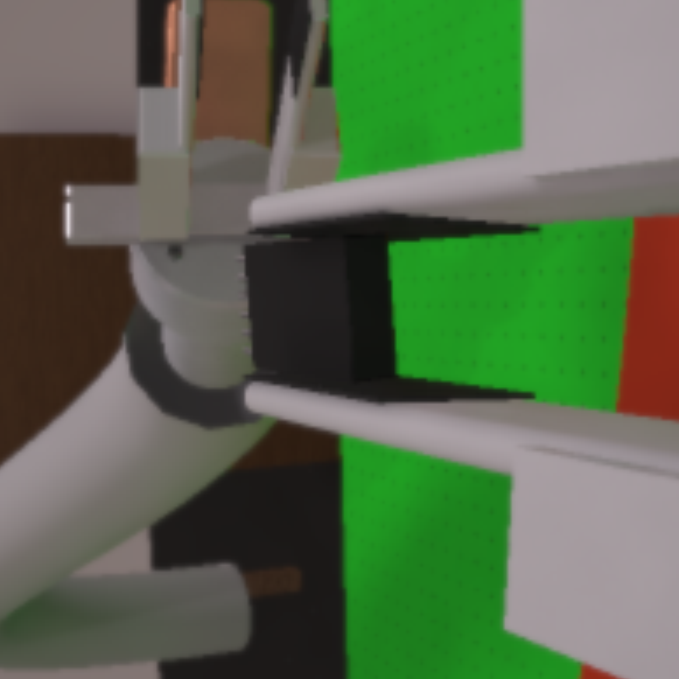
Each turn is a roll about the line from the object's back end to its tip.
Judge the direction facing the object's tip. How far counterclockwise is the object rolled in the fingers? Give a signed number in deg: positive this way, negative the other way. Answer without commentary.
-7
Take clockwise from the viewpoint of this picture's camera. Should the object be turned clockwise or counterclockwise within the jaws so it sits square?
Clockwise
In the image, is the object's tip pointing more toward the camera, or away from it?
Away
